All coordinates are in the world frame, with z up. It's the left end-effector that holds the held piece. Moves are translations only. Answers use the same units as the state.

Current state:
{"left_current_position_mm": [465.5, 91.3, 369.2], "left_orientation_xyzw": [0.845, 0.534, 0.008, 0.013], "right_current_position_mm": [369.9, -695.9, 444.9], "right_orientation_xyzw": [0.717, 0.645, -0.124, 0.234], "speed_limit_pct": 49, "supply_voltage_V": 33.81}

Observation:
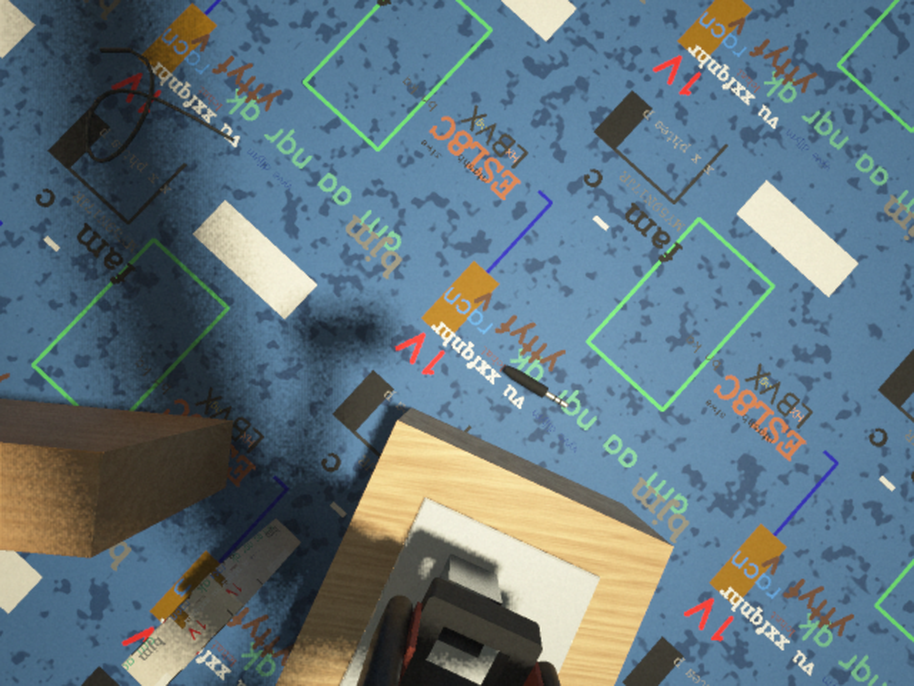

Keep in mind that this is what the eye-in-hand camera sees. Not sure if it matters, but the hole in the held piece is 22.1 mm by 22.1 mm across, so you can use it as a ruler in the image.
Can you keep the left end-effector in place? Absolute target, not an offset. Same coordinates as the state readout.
[465.5, 91.3, 369.2]
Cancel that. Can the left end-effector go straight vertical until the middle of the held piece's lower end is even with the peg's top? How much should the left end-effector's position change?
[0.0, 0.0, -13.8]
